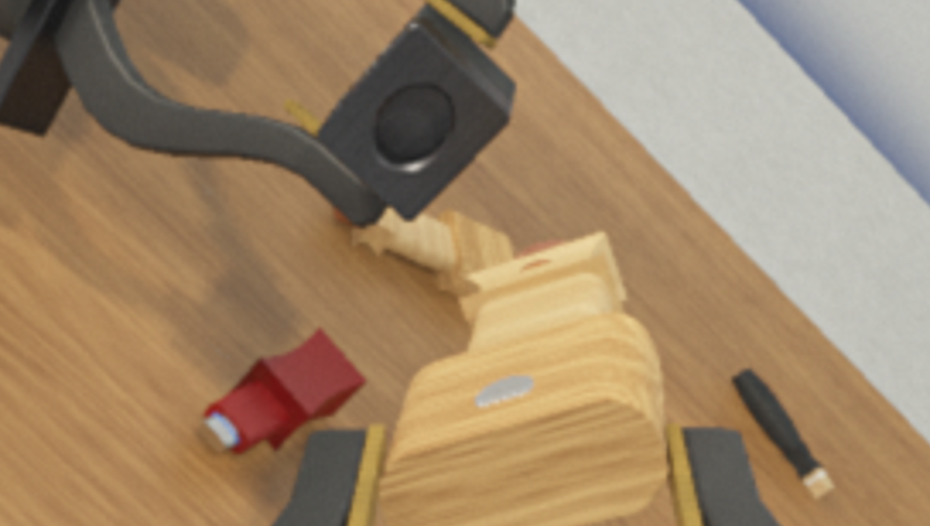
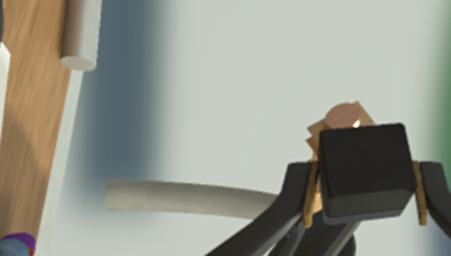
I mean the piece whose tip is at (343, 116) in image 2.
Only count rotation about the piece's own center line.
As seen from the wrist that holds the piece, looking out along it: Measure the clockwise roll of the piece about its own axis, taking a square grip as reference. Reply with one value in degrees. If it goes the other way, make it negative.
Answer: -19

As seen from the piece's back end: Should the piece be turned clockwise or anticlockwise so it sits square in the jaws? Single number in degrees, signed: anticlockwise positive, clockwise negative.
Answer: -19
